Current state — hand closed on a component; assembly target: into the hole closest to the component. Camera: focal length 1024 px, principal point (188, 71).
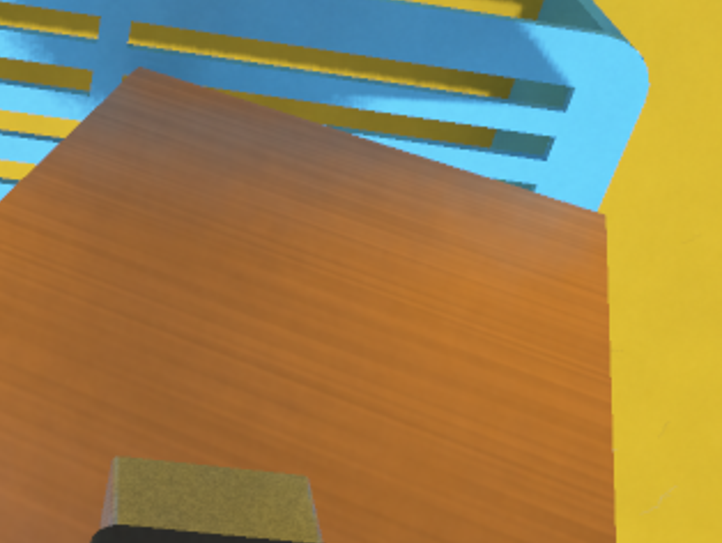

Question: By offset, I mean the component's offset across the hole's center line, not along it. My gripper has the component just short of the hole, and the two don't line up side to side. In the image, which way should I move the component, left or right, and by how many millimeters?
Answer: Left, 1 mm
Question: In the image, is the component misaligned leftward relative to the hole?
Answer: No
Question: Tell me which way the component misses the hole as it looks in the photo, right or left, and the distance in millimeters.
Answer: Right, 1 millimeter
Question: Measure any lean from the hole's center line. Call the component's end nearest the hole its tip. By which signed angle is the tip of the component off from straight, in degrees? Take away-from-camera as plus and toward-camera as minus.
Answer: +11°
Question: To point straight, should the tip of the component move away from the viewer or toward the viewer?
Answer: toward
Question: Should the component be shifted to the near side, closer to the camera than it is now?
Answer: No
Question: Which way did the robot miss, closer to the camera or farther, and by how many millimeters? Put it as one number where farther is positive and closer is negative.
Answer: -3 mm
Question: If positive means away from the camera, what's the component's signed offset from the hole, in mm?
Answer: -3 mm
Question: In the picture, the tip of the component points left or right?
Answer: right
